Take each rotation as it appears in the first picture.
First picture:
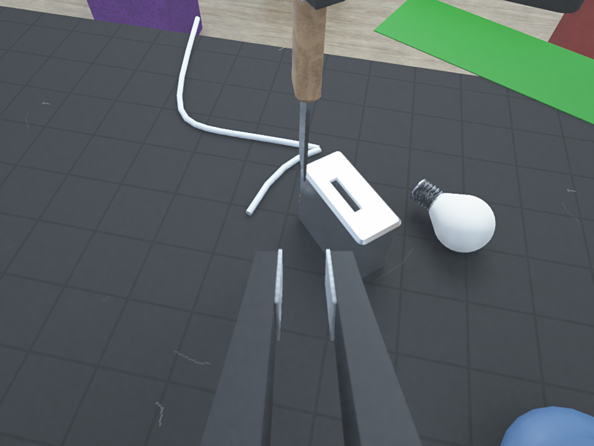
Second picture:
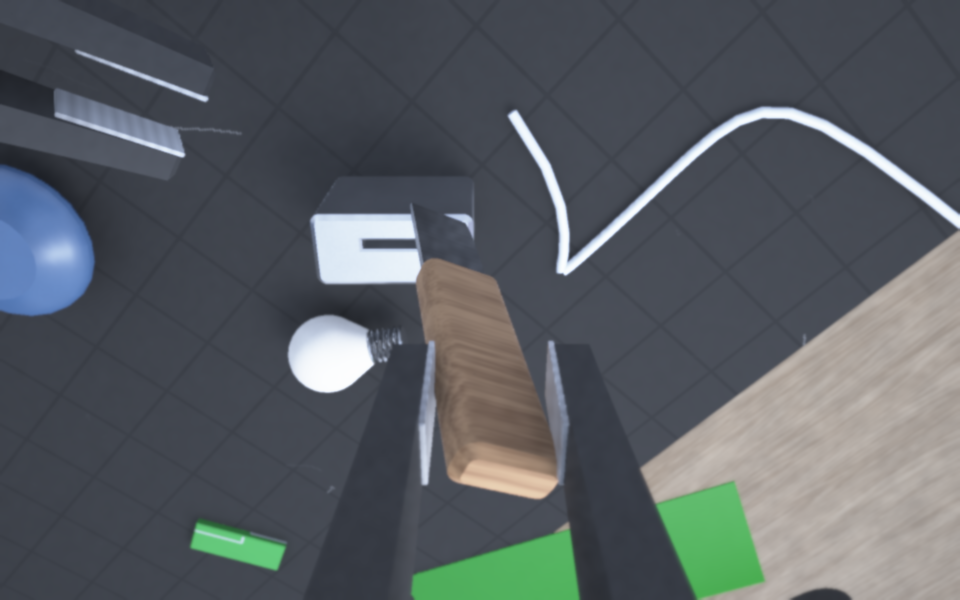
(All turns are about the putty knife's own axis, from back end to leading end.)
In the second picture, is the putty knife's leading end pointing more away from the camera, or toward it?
away
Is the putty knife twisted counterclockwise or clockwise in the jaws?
clockwise
